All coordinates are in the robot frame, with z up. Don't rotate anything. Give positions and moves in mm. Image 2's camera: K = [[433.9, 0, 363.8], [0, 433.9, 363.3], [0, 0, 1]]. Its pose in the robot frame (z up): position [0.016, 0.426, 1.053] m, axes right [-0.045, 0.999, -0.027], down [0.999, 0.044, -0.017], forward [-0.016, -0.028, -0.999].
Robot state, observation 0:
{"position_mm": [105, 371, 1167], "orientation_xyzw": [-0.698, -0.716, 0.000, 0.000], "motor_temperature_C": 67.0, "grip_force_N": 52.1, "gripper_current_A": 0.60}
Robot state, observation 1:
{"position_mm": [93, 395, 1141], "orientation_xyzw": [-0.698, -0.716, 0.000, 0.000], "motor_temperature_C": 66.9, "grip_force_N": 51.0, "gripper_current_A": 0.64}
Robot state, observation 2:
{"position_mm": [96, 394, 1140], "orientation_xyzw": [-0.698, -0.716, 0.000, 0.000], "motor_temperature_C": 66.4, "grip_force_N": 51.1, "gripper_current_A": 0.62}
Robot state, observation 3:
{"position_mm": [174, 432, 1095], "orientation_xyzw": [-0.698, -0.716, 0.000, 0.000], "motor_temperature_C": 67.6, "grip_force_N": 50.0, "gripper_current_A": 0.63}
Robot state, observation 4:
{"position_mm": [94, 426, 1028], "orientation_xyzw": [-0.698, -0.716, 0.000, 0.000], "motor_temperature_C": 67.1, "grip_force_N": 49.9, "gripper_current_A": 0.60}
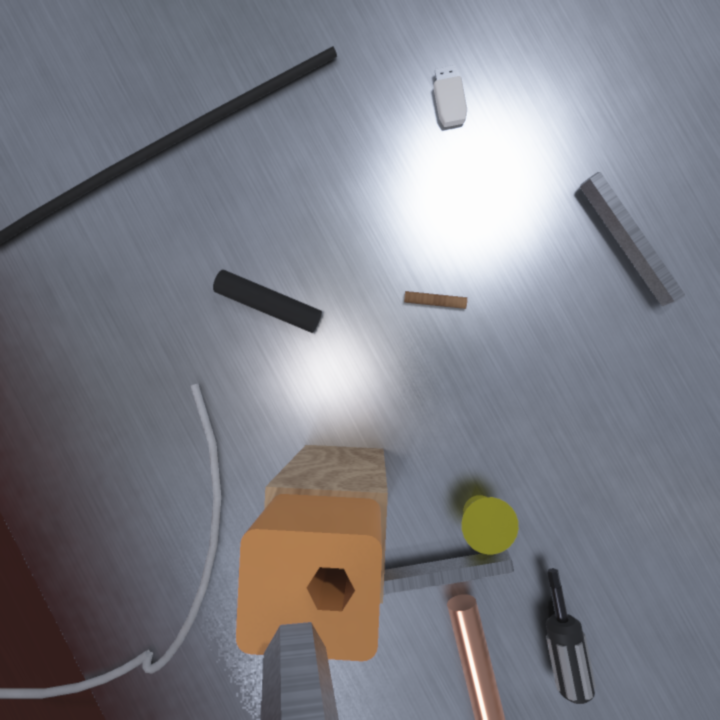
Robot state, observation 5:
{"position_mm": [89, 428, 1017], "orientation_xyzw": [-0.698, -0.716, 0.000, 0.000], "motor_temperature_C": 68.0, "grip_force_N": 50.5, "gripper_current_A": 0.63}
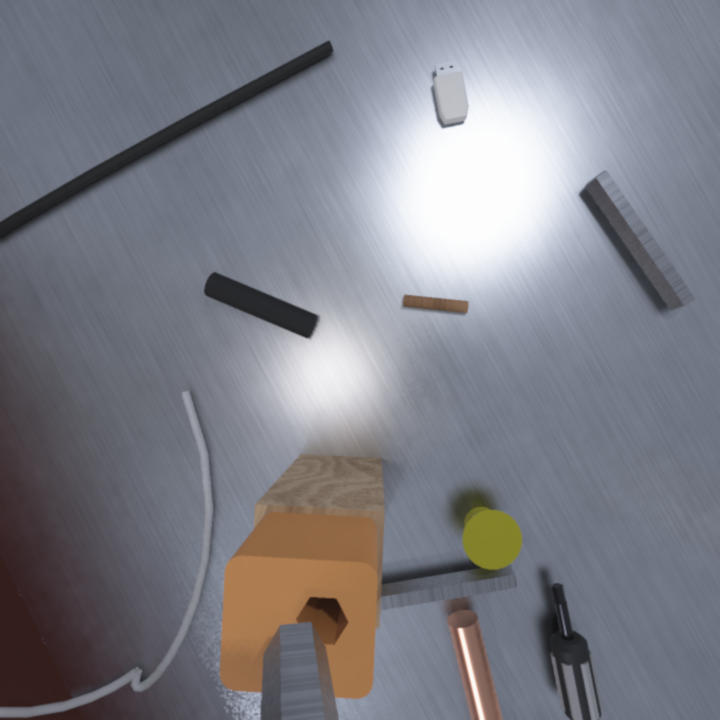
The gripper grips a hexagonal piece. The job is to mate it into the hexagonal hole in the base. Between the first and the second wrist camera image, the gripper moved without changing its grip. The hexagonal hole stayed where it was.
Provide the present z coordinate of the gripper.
1017 mm
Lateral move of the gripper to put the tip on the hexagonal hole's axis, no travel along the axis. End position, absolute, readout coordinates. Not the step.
[94, 433, 1017]
